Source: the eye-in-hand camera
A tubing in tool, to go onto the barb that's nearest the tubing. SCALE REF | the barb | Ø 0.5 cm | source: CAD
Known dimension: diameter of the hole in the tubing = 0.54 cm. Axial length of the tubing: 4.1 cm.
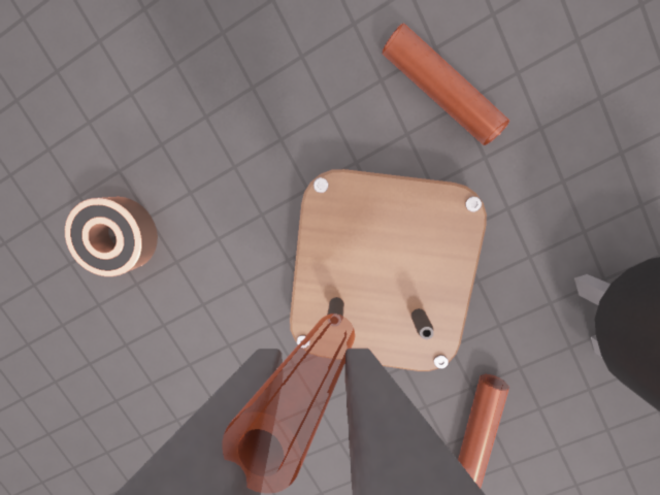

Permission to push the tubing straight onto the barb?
Not yet. Tilt the tubing's tail end 9° right and 6° to the far side, pivoting on its leading end. Move the tubing 0.6 mm left and 5.5 mm to the far side. Then guide it straight on.
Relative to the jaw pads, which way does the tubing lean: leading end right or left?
right
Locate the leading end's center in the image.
[335, 333]
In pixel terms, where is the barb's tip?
[334, 320]
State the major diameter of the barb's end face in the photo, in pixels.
14
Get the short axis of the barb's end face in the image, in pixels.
13
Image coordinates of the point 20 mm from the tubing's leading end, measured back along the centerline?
[311, 371]
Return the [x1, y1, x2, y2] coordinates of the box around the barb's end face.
[327, 313, 341, 326]
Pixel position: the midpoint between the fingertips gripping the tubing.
[313, 364]
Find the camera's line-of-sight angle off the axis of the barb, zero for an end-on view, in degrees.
24
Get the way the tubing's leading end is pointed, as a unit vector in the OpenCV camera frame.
[0.21, -0.07, 0.97]
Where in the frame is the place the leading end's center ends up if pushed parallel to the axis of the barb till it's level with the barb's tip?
[338, 302]
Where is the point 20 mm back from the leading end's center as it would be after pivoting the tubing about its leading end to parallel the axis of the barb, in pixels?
[328, 386]
